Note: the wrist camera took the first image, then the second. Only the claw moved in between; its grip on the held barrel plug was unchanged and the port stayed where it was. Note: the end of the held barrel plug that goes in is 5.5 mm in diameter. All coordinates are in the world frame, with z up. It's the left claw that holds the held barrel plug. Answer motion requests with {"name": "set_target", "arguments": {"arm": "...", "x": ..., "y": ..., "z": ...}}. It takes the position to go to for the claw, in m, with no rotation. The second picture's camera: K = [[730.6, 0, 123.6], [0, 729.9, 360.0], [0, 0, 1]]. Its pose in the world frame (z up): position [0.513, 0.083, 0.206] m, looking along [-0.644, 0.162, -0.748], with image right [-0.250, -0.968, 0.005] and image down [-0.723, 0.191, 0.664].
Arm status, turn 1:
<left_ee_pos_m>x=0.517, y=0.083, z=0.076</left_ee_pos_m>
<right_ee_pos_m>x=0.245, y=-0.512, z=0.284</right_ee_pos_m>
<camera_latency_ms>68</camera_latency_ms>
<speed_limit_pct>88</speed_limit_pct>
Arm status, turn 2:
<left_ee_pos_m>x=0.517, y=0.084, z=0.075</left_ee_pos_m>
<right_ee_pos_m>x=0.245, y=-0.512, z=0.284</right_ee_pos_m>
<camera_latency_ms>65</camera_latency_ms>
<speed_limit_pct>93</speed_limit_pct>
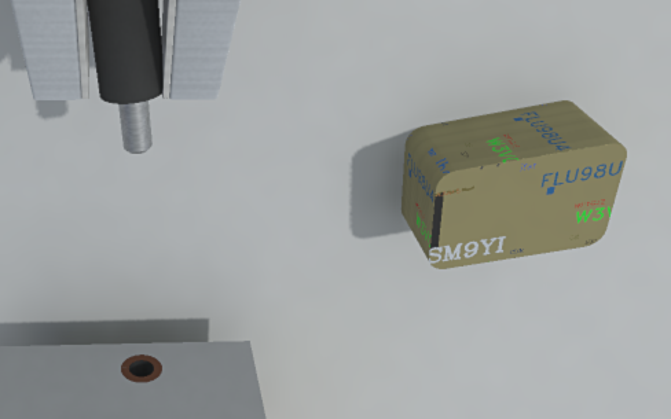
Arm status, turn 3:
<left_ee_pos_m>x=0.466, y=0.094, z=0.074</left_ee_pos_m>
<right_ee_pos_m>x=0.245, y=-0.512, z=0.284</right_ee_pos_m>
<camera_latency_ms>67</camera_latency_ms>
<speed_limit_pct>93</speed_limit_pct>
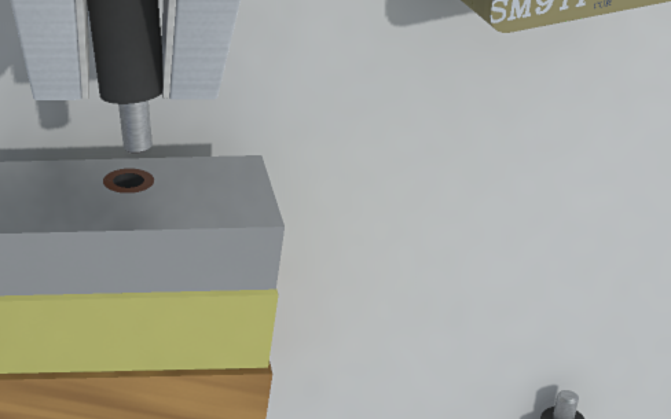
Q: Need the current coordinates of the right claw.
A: x=0.245, y=-0.512, z=0.284
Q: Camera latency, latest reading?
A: 67 ms
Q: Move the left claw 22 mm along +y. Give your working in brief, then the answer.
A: Now at x=0.466, y=0.094, z=0.074
Move by x=0.000, y=0.022, z=0.000
x: 0.466 + 0.000 = 0.466
y: 0.094 + 0.022 = 0.116
z: 0.074 + 0.000 = 0.074
=> {"name": "set_target", "arguments": {"arm": "left", "x": 0.466, "y": 0.116, "z": 0.074}}
